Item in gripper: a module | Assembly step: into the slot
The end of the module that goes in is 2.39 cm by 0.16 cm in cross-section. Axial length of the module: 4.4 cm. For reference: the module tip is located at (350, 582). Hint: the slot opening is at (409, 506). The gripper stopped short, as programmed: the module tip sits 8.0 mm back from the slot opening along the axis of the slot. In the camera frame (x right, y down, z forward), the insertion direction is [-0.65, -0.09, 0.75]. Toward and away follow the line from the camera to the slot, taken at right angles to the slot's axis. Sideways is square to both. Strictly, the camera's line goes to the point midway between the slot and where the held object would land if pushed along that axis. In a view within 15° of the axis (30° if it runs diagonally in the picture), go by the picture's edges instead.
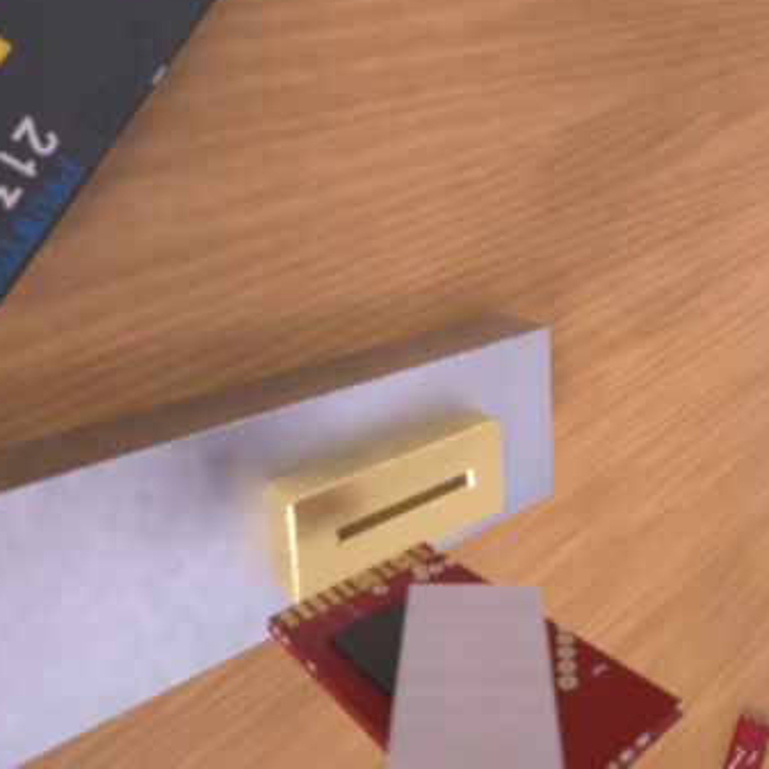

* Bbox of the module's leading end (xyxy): [265, 540, 423, 630]
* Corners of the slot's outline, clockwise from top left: (339, 530), (470, 472), (471, 485), (340, 544)
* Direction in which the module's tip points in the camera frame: [-0.65, -0.04, 0.76]
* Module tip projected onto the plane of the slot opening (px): (321, 556)
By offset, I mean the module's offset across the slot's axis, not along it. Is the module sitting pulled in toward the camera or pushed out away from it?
Pulled in toward the camera, 8.8 mm.
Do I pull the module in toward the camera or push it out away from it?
Push it out away from the camera, 8.8 mm.
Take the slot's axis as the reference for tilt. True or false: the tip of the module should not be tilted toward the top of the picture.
False
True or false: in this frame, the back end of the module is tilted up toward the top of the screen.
True
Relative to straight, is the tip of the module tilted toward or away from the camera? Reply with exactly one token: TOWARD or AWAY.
AWAY
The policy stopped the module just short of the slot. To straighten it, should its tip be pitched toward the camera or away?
Its tip should be pitched toward the camera.
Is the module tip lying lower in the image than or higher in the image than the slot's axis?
Lower
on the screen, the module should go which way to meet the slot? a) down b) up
b
